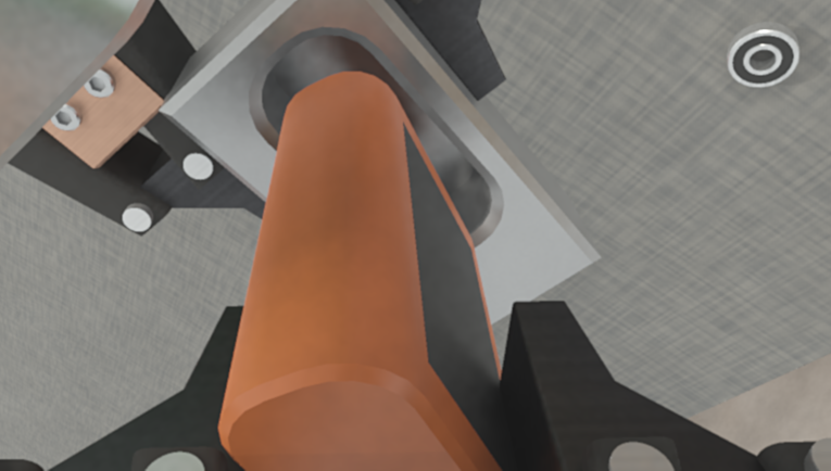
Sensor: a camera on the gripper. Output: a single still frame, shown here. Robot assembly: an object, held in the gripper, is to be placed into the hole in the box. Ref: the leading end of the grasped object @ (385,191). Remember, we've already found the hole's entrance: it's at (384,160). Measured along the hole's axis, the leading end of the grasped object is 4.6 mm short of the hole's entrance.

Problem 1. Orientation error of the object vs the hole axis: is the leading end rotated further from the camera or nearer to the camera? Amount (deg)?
2° nearer
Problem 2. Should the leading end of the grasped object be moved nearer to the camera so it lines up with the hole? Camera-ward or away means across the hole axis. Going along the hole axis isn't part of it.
yes
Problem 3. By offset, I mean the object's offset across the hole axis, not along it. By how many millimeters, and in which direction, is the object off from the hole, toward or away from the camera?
2 mm away from the camera
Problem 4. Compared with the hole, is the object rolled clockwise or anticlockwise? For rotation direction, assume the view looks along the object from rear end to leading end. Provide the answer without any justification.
clockwise
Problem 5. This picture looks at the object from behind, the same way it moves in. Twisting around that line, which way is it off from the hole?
Clockwise.
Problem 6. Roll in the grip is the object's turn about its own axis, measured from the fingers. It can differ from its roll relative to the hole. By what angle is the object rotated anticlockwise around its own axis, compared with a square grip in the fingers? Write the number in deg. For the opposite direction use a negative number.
26
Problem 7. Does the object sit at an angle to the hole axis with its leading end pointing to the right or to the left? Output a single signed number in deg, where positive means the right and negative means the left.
1
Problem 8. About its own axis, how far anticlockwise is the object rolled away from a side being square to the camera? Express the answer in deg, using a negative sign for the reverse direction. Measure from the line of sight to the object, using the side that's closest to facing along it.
24
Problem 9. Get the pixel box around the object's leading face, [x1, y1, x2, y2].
[291, 75, 466, 283]
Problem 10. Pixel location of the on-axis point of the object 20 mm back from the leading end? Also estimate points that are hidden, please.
(390,284)
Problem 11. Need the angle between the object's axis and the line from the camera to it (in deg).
34
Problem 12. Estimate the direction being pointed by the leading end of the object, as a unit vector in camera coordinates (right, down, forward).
[-0.03, -0.58, 0.81]
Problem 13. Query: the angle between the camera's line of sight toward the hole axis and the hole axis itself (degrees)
29
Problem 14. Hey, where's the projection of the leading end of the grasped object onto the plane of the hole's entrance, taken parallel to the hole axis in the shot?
(384,175)
